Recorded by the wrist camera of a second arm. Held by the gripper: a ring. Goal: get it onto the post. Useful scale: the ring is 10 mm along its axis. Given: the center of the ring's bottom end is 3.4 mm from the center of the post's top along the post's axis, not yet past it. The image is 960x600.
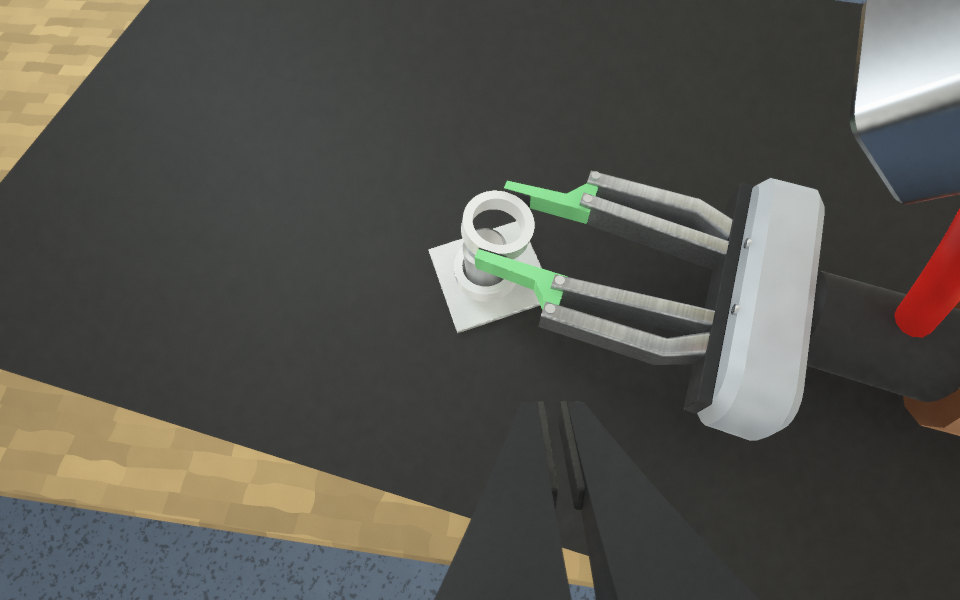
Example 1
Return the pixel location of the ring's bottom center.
x=495, y=231
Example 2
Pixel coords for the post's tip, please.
x=484, y=244
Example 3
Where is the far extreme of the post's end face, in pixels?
x=483, y=229
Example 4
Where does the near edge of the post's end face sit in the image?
x=485, y=261
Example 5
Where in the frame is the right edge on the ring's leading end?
x=529, y=232
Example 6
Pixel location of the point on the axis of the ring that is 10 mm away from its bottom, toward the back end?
x=499, y=221
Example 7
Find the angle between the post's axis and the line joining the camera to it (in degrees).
31
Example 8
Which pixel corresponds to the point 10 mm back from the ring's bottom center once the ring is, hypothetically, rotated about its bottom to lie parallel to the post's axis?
x=495, y=220
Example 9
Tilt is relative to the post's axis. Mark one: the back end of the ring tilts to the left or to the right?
right
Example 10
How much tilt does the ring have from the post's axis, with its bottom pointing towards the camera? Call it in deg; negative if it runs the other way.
-2
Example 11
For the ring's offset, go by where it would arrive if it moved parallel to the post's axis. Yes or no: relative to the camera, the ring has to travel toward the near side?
Yes
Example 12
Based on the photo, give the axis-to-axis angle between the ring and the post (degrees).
11
